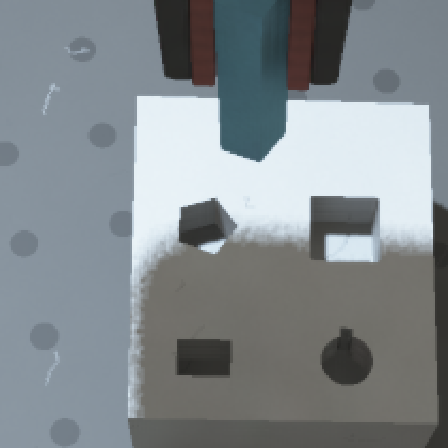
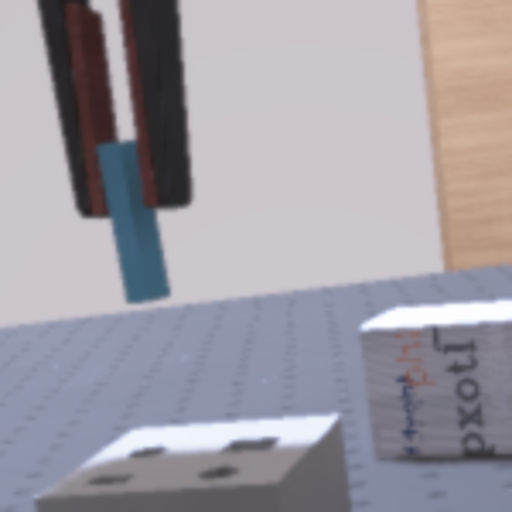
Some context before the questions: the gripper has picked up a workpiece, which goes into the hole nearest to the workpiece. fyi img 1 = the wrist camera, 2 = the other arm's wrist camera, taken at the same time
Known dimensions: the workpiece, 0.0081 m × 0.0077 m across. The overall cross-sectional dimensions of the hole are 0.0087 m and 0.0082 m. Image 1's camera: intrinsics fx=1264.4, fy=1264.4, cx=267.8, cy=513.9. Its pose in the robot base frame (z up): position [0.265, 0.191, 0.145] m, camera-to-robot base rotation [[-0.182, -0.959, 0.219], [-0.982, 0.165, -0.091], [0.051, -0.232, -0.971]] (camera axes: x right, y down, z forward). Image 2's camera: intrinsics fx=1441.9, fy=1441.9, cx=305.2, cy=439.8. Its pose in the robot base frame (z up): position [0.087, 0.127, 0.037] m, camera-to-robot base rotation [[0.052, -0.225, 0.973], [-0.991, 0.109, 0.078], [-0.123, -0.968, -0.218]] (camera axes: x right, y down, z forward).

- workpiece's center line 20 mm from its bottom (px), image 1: (250, 30)

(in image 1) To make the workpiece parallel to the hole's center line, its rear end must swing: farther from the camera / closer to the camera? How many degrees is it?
0°
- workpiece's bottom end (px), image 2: (149, 299)
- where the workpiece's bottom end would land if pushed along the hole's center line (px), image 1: (242, 236)
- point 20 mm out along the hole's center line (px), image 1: (206, 153)
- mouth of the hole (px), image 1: (205, 225)
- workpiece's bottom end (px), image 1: (250, 131)

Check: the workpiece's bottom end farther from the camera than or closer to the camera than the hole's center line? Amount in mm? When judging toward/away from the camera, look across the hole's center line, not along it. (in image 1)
closer, 1.5 mm

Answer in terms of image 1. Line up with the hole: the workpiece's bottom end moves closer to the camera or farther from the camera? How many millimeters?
farther, 1.5 mm

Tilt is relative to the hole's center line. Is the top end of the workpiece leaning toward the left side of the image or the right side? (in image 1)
Left side
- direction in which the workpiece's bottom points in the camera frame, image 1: [-0.01, 0.23, 0.97]
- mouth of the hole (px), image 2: (148, 451)
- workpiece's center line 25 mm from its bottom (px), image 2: (123, 159)
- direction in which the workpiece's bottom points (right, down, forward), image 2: [0.16, 0.97, 0.21]
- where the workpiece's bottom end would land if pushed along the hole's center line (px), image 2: (172, 451)

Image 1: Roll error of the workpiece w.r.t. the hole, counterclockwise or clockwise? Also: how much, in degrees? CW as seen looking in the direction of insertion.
clockwise, 2°

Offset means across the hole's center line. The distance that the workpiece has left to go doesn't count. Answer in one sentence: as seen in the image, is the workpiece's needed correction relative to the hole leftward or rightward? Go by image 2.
Its needed correction is leftward.

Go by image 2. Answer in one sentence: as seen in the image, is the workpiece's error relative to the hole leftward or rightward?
Its error is rightward.
